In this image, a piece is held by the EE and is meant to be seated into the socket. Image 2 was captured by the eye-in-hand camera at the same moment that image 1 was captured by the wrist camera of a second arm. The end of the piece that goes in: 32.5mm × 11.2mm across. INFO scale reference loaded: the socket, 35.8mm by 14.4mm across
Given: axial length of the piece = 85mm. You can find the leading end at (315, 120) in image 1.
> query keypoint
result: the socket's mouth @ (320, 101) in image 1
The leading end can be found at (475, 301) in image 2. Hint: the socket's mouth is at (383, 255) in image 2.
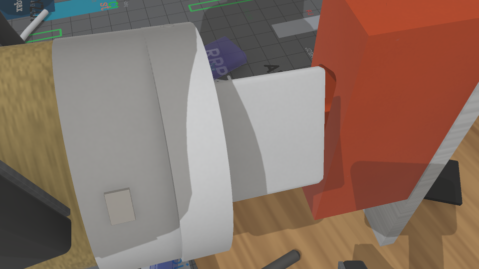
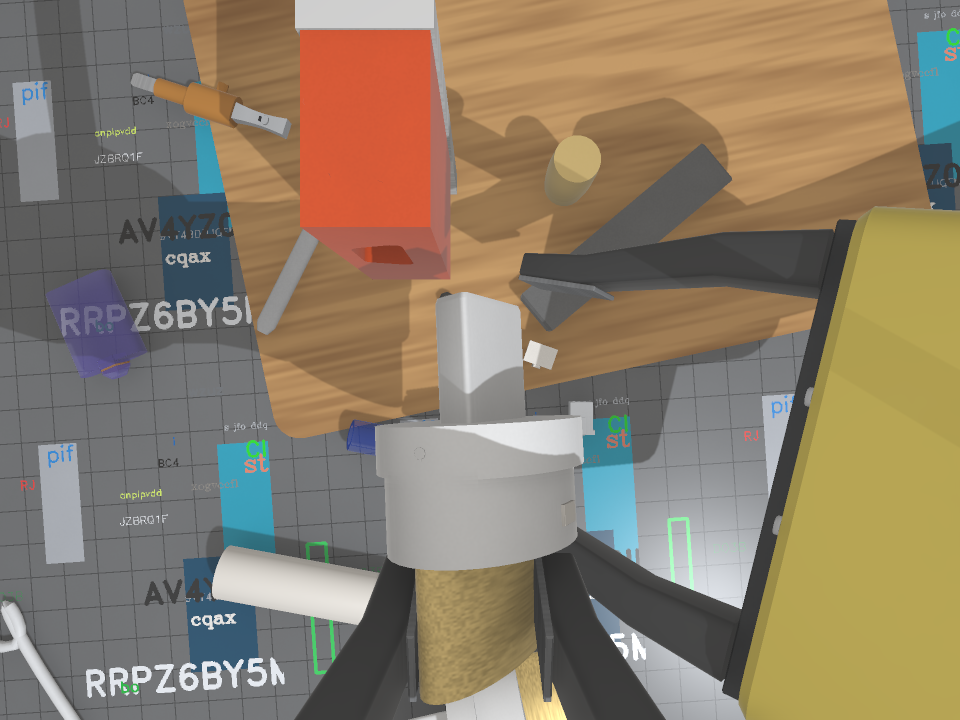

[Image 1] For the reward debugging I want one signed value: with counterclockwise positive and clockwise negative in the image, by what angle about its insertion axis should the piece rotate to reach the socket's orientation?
-26°
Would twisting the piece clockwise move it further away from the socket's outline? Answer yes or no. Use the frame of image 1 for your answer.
No
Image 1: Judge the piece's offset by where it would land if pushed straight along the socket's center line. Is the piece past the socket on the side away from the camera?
No
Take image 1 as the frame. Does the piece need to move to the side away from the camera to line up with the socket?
Yes
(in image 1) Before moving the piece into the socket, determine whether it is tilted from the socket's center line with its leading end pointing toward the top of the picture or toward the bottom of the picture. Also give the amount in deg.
0°
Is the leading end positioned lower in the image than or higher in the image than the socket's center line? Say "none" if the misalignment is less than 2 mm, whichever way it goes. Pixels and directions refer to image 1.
Lower
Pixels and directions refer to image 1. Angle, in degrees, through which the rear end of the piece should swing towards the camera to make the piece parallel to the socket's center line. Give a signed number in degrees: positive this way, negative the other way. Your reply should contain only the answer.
-5
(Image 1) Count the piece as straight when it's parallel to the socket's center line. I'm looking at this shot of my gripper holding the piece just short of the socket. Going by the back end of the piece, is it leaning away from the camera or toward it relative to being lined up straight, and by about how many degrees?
Toward the camera, 5°
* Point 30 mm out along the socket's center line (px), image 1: (237, 117)
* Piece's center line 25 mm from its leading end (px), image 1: (223, 137)
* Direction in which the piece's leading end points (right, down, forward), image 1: [0.96, -0.18, 0.23]
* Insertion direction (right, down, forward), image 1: [0.97, -0.19, 0.15]
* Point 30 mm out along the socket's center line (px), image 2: (383, 360)
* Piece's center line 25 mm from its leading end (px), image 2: (480, 402)
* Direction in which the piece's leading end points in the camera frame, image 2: [-0.05, -1.00, 0.06]
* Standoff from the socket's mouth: 15.3 mm
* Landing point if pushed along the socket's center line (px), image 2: (475, 240)
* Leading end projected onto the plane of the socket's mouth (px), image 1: (369, 110)
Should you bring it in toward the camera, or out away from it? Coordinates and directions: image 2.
Out away from it
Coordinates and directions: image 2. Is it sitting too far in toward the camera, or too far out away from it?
Too far in toward the camera
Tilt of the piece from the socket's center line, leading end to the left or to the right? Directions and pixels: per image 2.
Left
